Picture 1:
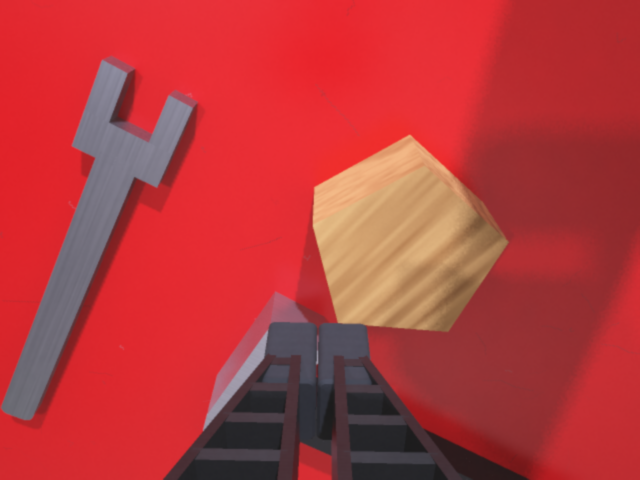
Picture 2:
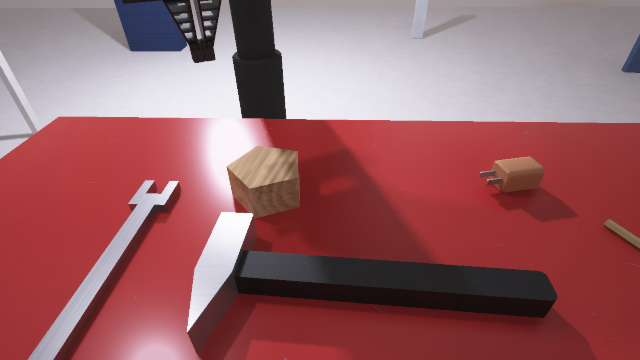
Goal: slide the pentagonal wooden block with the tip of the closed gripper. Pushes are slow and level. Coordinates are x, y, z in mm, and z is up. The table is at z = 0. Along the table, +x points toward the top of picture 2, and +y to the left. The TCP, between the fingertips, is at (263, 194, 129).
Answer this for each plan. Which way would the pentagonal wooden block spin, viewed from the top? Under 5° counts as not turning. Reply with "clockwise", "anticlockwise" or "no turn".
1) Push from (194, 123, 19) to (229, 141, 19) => no turn
